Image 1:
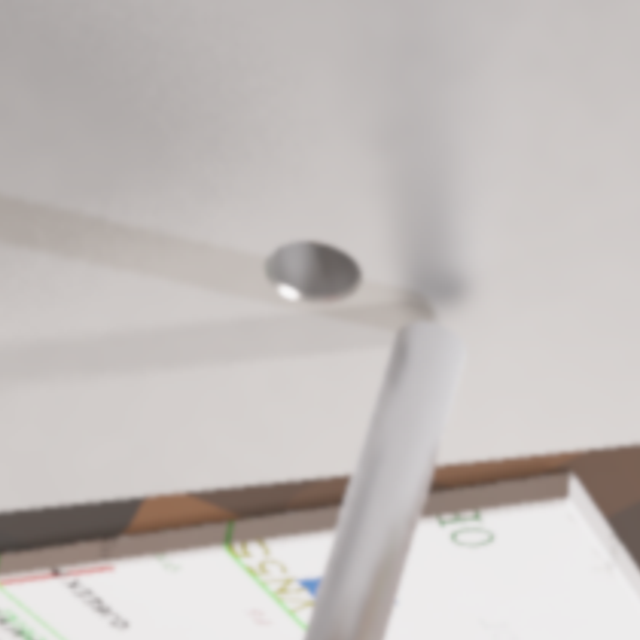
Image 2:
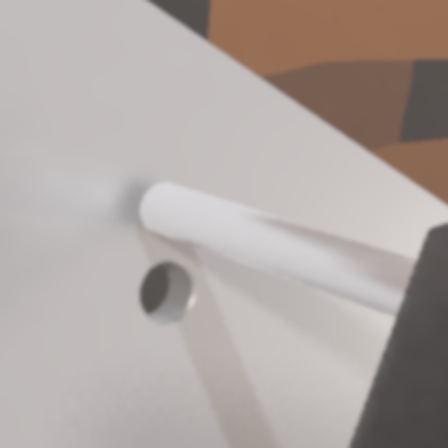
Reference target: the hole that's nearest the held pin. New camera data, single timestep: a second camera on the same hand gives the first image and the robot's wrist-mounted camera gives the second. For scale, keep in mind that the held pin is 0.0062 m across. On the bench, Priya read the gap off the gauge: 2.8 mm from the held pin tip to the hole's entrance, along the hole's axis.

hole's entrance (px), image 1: x=313, y=272
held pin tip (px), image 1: x=430, y=345
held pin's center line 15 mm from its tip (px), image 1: x=387, y=490
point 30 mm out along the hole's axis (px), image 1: x=258, y=584
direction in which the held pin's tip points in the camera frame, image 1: [0.29, -0.85, 0.45]
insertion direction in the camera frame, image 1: [0.17, -0.88, 0.44]
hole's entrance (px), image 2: x=167, y=292
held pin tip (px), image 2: x=161, y=207
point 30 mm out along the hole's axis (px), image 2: x=307, y=325
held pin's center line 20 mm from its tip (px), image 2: x=258, y=239
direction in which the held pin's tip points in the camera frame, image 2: [-0.71, -0.10, 0.70]
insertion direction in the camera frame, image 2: [-0.68, 0.02, 0.74]
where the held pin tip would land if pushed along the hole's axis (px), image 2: x=150, y=205
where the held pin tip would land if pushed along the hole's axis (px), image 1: x=434, y=319

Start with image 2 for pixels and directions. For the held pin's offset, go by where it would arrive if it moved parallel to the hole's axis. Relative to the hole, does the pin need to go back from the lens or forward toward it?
Back from the lens, 5.3 mm.

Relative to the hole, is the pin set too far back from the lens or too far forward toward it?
Too far forward toward the lens, 5.3 mm.

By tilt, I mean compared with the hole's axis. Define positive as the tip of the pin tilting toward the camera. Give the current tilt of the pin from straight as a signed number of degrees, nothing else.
4

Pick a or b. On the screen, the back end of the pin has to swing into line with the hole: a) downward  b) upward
b

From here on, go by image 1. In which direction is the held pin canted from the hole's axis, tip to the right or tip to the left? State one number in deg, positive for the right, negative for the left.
7

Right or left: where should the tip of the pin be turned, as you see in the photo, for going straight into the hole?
left
